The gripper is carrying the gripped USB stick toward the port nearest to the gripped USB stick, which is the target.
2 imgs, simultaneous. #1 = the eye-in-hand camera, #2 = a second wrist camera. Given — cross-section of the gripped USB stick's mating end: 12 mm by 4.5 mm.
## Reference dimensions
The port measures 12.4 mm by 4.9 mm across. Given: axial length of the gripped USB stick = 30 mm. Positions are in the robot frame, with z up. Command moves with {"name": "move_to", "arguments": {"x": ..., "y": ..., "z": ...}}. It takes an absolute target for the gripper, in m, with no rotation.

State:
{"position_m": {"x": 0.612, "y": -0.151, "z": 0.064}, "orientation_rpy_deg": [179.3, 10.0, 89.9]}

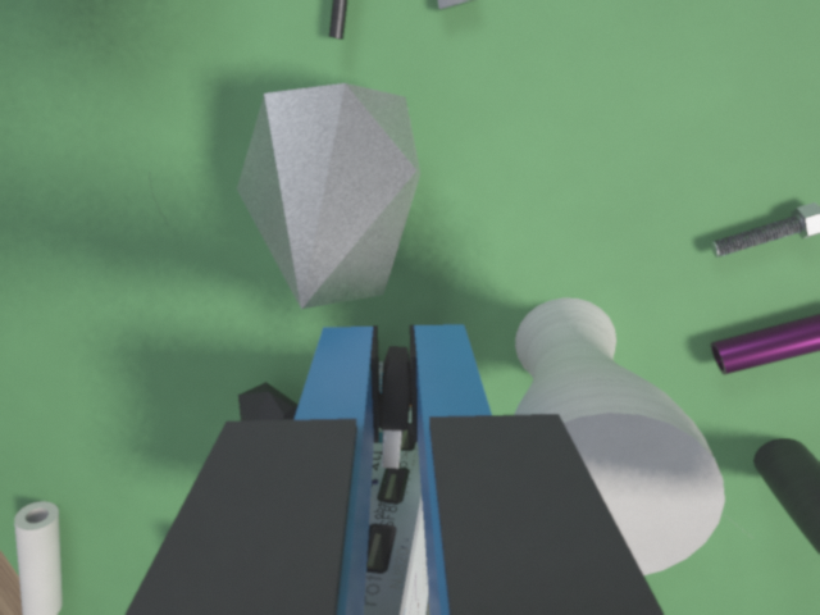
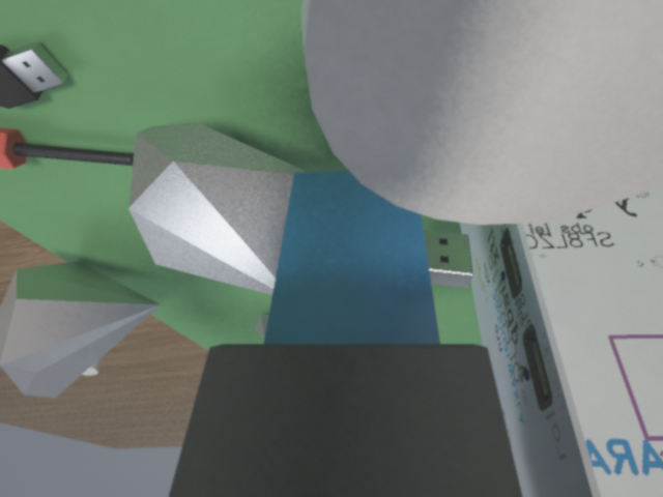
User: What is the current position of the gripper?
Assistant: {"x": 0.612, "y": -0.151, "z": 0.064}
